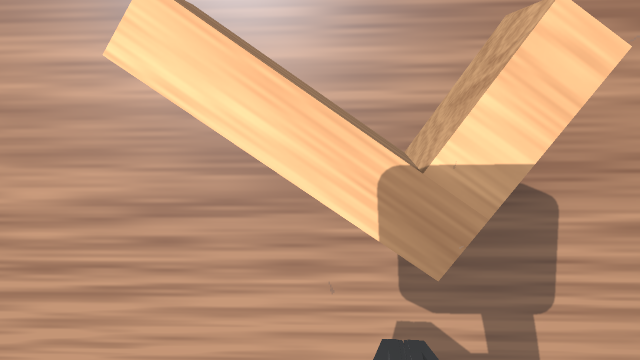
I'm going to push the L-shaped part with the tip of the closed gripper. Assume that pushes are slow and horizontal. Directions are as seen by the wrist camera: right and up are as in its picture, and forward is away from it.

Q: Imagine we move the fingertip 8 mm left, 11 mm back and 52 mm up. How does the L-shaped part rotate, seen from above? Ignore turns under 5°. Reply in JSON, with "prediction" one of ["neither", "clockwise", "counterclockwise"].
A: {"prediction": "counterclockwise"}

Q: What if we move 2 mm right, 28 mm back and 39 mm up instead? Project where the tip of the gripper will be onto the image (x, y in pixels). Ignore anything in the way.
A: (441, 200)
